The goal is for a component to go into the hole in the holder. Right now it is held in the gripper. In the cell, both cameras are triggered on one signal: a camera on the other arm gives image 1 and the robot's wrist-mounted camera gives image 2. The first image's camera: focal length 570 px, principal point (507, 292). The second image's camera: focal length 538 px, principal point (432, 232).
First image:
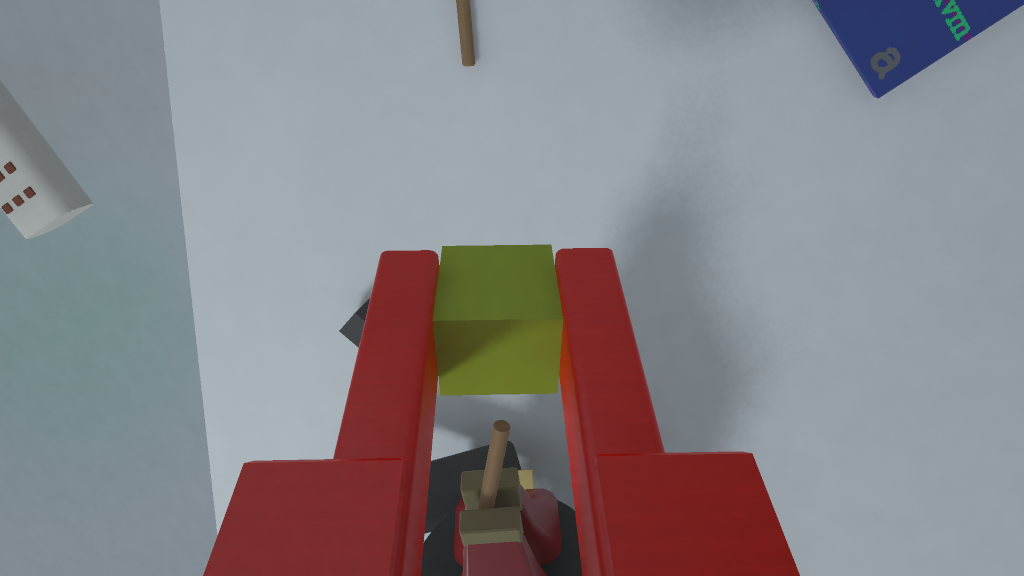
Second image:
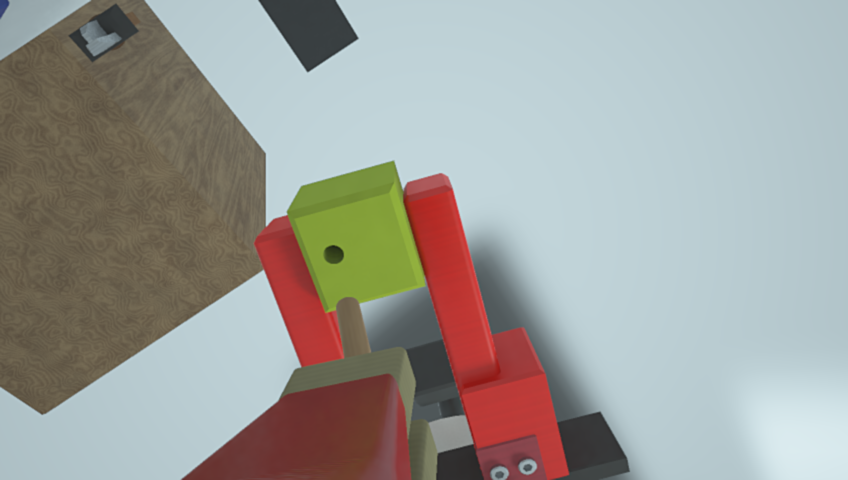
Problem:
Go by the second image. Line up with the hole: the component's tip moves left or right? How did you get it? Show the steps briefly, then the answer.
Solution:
Tip at (347, 305), hole at (333, 254)
Gap along the axis ≈ 24.1 mm
Pushed straight in, it lands at (355, 255)
Its miss has a component of 21.8 px right
Scale that way ≈ 4.3 px/mm
Offset = 21.8 / 4.3 = 5.1 mm
Answer: Left

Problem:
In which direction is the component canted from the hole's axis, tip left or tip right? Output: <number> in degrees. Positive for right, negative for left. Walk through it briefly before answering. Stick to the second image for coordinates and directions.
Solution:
Tip at (347, 305)
10 mm back along its center line: (353, 336)
If it were straight, that would be at (343, 333)
The difference has a component of 11.3 px right
At about 5.68 px/mm, that's 11.3 / 5.68 = 2.0 mm
Its rear end leans asin(2.0 / 10) = 12° that way, so its tip points left
Answer: -12

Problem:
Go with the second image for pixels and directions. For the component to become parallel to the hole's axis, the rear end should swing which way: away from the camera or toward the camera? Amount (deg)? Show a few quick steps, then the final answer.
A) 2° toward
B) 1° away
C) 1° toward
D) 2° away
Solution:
Tip at (347, 305)
10 mm back along its center line: (353, 336)
If it were straight, that would be at (343, 333)
The difference has a component of 1.8 px away from the camera
At about 4.9 px/mm, that's 1.8 / 4.9 = 0.4 mm
Its rear end leans asin(0.4 / 10) = 2° that way, so its tip points toward the camera
Answer: A
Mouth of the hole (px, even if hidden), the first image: (521, 352)
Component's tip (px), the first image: (502, 424)
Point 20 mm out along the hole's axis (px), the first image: (520, 408)
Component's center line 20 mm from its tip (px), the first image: (491, 477)
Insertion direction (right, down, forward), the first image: [0.00, -0.80, -0.60]
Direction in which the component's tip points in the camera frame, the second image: [-0.25, -0.43, 0.87]
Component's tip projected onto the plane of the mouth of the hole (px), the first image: (501, 358)
